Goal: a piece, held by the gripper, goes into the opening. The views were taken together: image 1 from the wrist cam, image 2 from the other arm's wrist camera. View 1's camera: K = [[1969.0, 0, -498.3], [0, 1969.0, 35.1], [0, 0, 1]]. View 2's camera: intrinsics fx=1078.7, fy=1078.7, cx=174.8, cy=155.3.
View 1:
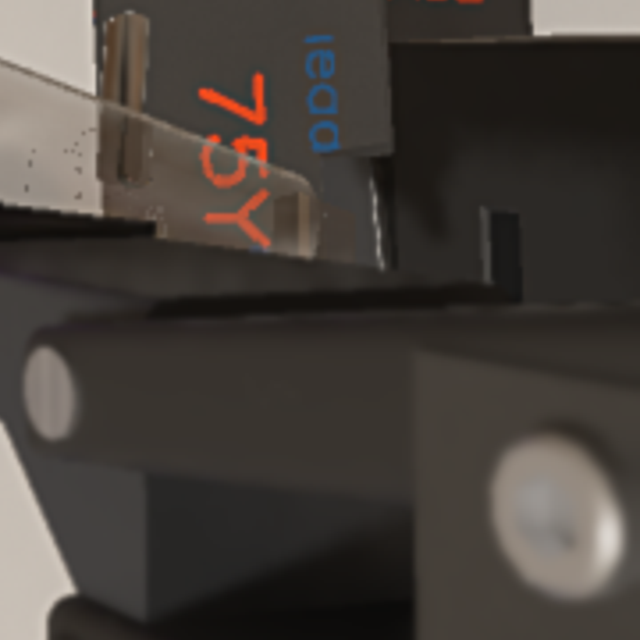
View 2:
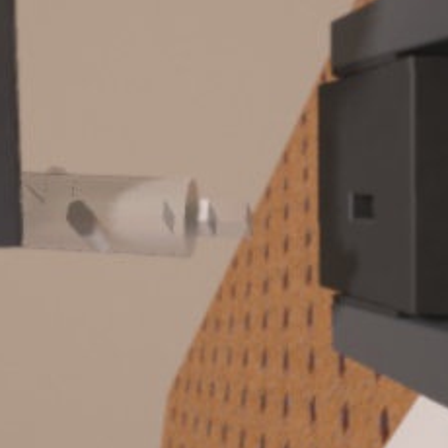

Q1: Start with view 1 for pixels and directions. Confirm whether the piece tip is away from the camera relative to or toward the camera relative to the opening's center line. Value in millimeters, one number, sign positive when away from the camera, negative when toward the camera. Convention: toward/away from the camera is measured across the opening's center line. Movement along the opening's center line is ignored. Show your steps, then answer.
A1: View 1: tip at (342, 262), opening at (501, 262)
View 2: tip at (250, 220), opening at (360, 207)
Let g be the gap along the axis, d the offset away from view 1's camera, and s the offset downward in view 1
s ≈ -1.3 mm
In view 1 it looks 11.4 mm out along the axis: 0.72 g + 0.69 d = 11.4
In view 2 it looks 1.7 mm across the axis (down is positive): 0.99 d - 0.15 s = 1.7
Solving: g = 14.4 mm, d = 1.5 mm
Final answer: 1.5

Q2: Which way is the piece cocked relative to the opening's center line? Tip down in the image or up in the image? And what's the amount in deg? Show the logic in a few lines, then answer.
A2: Tip at (342, 262)
30 mm back along its center line: (43, 149)
If it were straight, that would be at (17, 294)
The difference has a component of 140.1 px up in the image
At about 13.3 px/mm, that's 140.1 / 13.3 = 10.5 mm
Its rear end leans asin(10.5 / 30) = 20° that way, so its tip points down in the image
Final answer: 20° down

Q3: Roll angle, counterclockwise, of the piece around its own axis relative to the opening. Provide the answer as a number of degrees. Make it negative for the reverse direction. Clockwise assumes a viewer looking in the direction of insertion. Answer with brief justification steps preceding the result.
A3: Across its tip, its midline runs from (341, 308) to (342, 217)
Matched to the opening, that would run from (330, 309) to (354, 216)
So it's rolled about 18° counterclockwise
Final answer: 18

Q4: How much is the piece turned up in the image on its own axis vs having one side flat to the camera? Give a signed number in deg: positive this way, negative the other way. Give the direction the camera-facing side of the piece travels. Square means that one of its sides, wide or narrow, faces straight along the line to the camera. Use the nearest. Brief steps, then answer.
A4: Across its tip, its midline runs from (341, 308) to (342, 217)
Square to the camera, that would run from (324, 307) to (360, 218)
So it's rolled about 28° up in the image
Final answer: 28

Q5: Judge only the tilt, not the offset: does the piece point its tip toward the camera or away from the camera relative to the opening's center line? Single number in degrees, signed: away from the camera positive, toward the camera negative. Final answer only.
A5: 6

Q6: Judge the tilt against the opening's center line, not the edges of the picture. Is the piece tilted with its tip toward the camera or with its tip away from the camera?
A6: It's tilted 6° with its tip away from the camera.

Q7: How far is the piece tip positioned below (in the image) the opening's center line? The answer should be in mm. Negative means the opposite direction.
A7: -1.3

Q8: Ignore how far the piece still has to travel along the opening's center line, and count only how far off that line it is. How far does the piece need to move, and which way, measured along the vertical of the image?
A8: 1.3 mm toward the bottom

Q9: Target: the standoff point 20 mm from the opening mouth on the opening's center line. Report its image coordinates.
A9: (299, 283)

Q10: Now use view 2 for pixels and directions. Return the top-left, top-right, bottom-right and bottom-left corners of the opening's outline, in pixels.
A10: (349, 194), (372, 194), (372, 220), (349, 218)

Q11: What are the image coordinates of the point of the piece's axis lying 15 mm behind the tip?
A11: (135, 215)

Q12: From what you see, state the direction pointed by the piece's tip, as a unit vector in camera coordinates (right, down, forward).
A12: [0.98, 0.03, -0.19]

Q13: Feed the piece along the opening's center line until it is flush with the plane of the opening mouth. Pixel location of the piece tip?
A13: (358, 220)

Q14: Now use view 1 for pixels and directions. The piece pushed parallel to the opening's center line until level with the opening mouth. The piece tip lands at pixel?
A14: (485, 249)
